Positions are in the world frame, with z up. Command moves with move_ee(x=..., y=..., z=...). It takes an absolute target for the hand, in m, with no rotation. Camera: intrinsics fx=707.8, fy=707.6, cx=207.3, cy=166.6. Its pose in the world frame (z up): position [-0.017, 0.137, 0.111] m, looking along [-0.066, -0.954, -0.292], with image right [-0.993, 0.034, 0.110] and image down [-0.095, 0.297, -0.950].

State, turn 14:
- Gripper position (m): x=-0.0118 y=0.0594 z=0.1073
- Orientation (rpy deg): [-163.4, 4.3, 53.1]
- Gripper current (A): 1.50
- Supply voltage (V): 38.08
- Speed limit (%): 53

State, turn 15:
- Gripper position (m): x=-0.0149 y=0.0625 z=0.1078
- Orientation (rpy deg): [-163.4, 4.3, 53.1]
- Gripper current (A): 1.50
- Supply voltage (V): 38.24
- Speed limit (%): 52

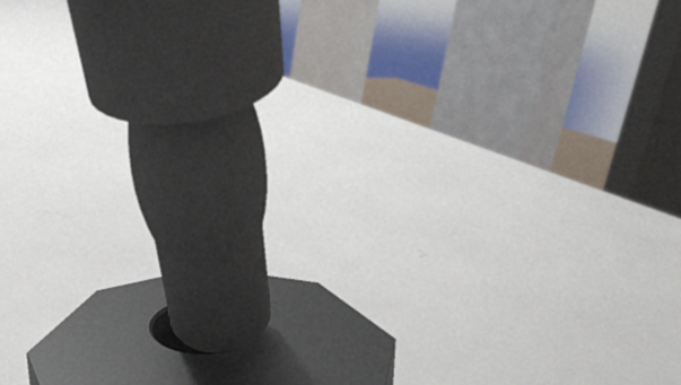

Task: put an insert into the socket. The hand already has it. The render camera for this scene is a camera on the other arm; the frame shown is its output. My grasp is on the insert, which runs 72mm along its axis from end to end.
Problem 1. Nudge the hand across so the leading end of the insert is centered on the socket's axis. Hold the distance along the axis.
move_ee(x=-0.0127, y=0.0609, z=0.1075)
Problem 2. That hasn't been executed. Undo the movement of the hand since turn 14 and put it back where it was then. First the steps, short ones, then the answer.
Now at x=-0.0149 y=0.0625 z=0.1078
Move by x=0.0031 y=-0.0031 z=-0.0005
x: -0.0149 + 0.0031 = -0.0118
y: 0.0625 - 0.0031 = 0.0594
z: 0.1078 - 0.0005 = 0.1073
=> move_ee(x=-0.0118, y=0.0594, z=0.1073)
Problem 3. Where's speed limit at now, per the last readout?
52%
